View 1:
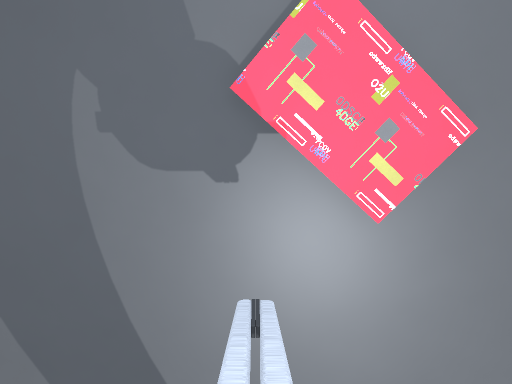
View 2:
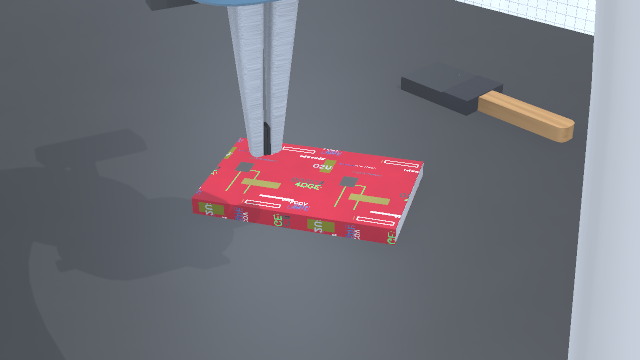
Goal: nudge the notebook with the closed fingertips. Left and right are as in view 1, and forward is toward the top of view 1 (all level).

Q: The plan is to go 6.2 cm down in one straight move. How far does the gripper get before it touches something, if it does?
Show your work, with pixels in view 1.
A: Path of the gripper's tip: [255, 304] to [255, 247]
Height above the table: 9.3 cm to 3.0 cm
Nothing is in the way.
Answer: All the way
